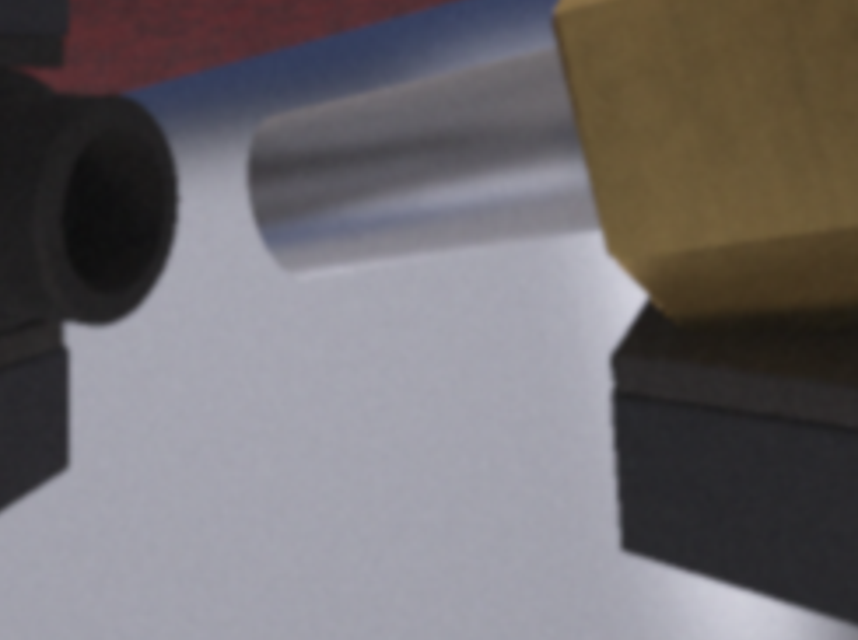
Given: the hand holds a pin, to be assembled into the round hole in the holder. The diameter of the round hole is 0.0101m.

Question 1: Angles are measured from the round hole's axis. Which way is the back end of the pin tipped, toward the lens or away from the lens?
Toward the lens
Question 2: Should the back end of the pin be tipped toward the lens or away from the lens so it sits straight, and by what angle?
Away from the lens, 2°
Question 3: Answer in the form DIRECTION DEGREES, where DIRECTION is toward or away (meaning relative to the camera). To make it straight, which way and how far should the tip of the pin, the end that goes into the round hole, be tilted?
toward 2
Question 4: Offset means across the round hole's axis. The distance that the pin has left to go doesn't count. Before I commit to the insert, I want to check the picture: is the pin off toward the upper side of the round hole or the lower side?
It's off toward the upper side in the picture.
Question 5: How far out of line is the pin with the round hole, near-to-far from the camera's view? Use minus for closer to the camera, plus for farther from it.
+4.8 mm
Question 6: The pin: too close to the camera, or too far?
Too far
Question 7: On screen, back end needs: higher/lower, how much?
Lower, 13°
